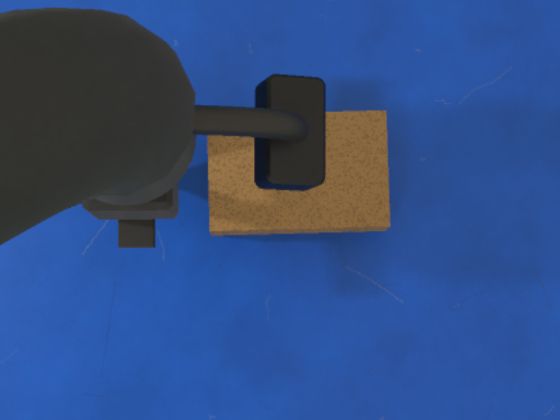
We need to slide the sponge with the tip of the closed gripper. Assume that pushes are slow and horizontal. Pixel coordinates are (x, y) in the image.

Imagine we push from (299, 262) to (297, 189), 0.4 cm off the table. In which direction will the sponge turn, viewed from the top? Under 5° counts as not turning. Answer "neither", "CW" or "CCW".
neither
